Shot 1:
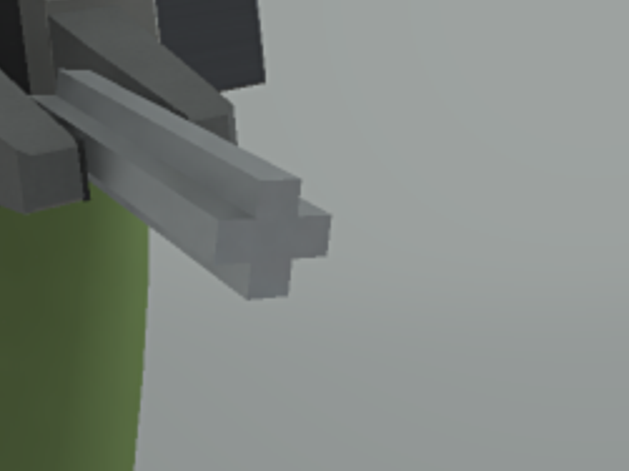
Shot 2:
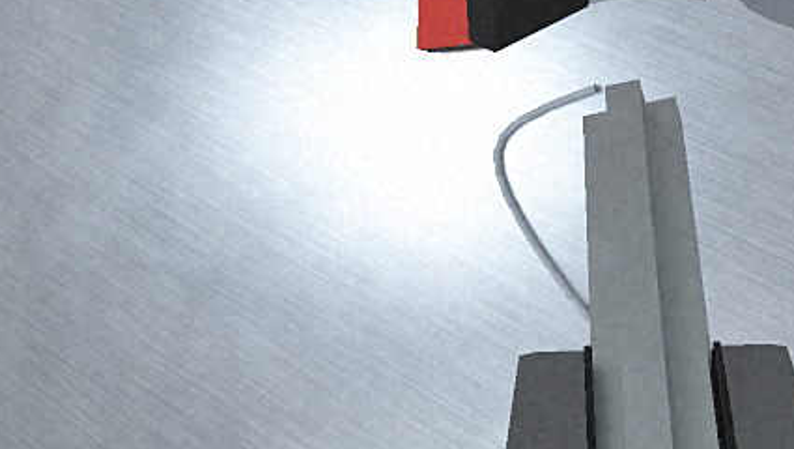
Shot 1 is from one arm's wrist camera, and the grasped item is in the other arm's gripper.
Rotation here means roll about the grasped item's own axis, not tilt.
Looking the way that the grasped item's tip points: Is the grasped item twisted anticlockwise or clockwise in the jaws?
anticlockwise

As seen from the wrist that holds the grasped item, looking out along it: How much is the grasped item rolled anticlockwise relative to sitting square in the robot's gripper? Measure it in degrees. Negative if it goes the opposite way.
12

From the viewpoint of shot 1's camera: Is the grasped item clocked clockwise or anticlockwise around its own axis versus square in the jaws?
clockwise
